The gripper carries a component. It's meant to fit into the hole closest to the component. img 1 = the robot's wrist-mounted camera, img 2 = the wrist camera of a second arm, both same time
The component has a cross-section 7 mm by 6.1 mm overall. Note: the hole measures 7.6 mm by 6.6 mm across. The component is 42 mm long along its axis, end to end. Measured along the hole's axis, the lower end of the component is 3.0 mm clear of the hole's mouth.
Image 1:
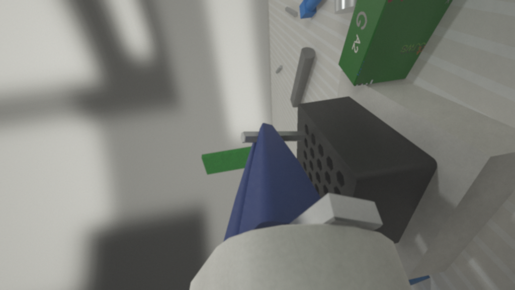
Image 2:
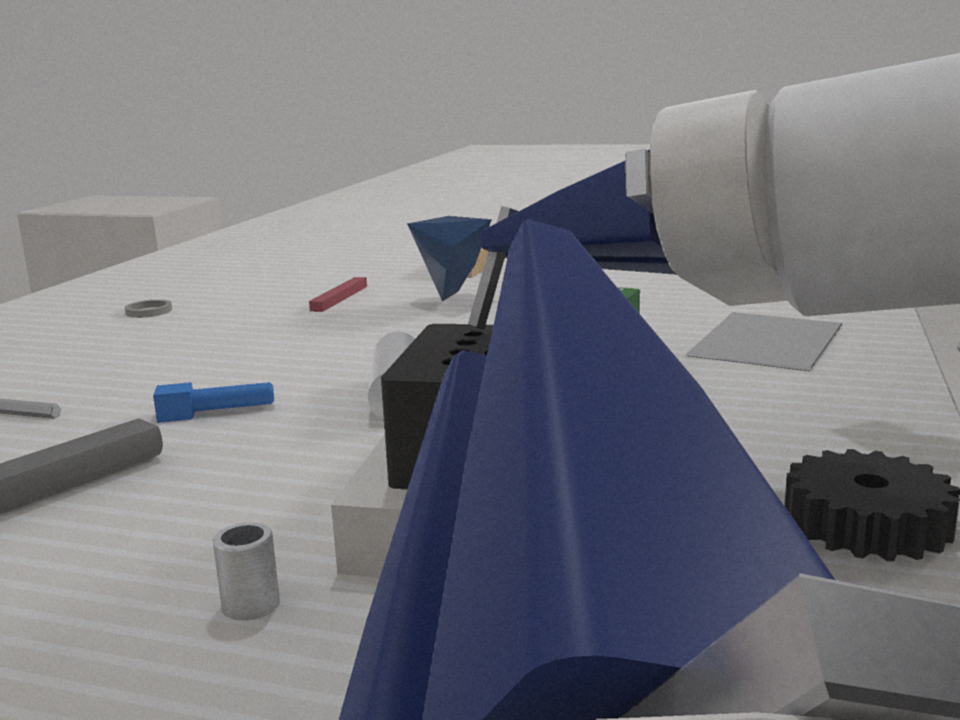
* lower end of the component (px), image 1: x=302, y=136
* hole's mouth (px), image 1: x=306, y=129
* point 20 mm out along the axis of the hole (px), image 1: x=276, y=134
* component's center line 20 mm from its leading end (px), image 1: x=276, y=136
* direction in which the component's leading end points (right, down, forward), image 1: [0.89, -0.04, 0.45]
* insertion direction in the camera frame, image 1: [0.98, -0.16, 0.08]
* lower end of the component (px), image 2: x=475, y=327
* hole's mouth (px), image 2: x=473, y=333
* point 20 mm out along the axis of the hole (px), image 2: x=471, y=276
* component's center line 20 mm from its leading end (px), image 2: x=492, y=270
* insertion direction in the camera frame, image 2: [0.03, 0.95, 0.31]
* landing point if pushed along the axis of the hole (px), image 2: x=476, y=336
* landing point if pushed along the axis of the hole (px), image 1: x=307, y=135
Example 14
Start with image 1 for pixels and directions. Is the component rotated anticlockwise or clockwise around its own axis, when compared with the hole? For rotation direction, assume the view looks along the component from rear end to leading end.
clockwise
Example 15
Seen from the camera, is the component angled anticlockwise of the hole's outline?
No
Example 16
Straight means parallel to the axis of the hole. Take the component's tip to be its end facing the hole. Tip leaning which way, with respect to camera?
Away from the camera.
